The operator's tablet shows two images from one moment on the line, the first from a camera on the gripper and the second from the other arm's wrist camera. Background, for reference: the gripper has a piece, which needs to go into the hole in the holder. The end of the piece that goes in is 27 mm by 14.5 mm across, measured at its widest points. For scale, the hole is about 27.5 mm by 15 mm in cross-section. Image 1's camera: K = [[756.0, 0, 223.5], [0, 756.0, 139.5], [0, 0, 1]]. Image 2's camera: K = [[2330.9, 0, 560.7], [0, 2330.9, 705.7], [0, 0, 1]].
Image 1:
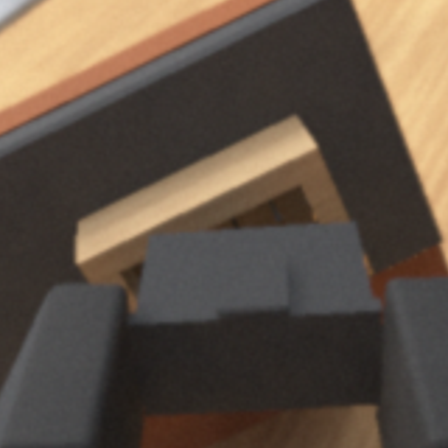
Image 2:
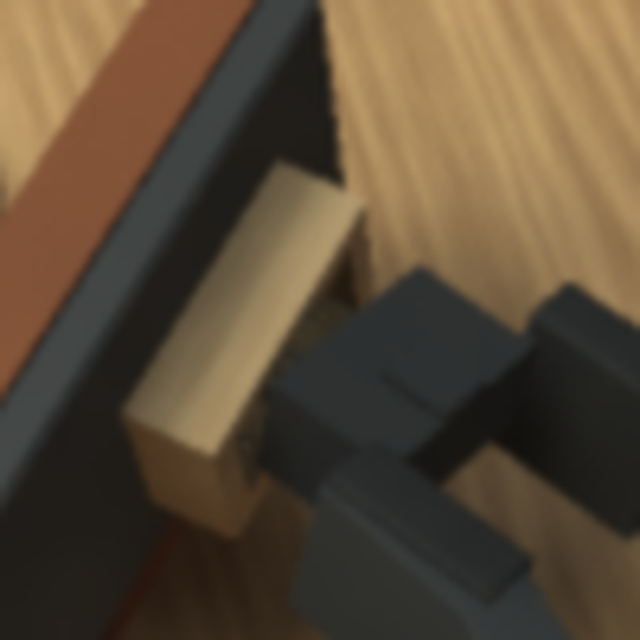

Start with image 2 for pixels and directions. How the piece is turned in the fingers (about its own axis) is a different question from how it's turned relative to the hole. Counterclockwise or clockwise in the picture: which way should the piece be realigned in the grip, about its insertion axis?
clockwise

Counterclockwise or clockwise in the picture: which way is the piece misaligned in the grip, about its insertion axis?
counterclockwise

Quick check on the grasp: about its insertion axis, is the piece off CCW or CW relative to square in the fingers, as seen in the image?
CCW

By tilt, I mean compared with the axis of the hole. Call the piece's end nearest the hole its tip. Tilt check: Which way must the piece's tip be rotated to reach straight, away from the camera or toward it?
The tip must be rotated 4° toward the camera.

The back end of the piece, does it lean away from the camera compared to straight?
No

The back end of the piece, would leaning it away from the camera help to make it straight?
Yes

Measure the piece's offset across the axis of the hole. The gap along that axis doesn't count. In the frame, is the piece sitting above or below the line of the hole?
Above

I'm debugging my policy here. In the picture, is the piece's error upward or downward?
Upward

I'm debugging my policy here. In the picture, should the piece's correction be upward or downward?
Downward

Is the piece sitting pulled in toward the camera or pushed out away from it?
Pushed out away from the camera, 1.0 mm.

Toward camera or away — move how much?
1.0 mm toward the camera.

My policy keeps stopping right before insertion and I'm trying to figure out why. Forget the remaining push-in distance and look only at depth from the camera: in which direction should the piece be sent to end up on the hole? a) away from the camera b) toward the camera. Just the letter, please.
b

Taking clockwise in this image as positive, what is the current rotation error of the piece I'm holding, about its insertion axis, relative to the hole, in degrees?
+19°

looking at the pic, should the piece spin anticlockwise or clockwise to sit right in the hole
anticlockwise

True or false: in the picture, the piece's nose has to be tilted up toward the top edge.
False

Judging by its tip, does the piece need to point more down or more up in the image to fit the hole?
down
